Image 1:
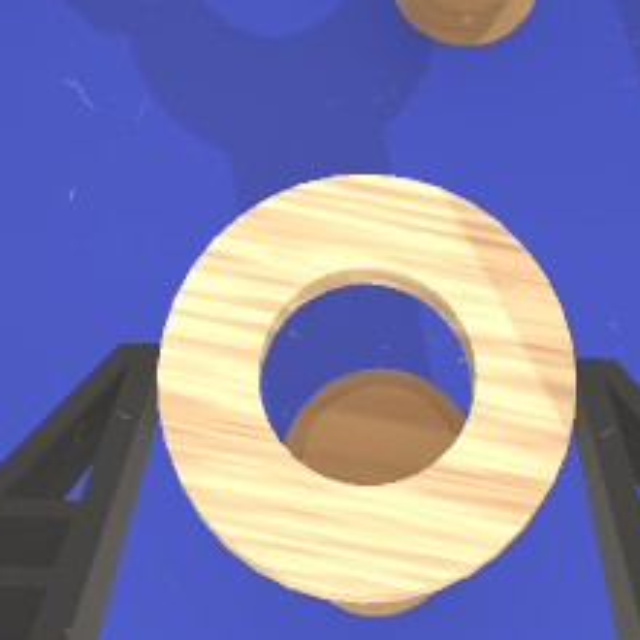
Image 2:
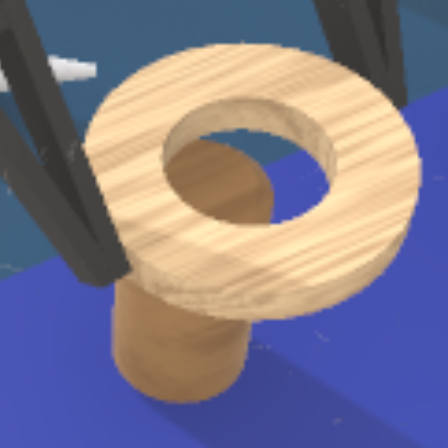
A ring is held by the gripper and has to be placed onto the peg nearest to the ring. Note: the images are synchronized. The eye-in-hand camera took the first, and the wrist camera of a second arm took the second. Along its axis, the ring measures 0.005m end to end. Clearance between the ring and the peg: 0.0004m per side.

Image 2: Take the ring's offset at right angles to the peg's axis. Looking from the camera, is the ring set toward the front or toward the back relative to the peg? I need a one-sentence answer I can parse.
It is set toward the front.
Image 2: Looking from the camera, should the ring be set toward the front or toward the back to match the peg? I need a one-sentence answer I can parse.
It should be set toward the back.
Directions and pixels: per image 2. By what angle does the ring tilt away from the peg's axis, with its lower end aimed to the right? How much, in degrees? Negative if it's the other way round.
1
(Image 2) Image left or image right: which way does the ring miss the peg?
Image right
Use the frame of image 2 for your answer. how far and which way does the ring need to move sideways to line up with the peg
5.3 mm left
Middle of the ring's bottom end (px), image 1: [365, 387]
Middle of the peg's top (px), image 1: [380, 464]
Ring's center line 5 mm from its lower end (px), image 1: [367, 374]
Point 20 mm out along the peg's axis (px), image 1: [384, 415]
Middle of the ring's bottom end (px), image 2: [244, 190]
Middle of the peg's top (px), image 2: [196, 183]
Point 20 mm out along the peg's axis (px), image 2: [210, 54]
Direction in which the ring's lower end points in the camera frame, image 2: [0.07, 0.57, 0.82]
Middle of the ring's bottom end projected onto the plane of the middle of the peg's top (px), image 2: [241, 208]
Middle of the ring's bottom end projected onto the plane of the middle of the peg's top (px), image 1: [365, 395]
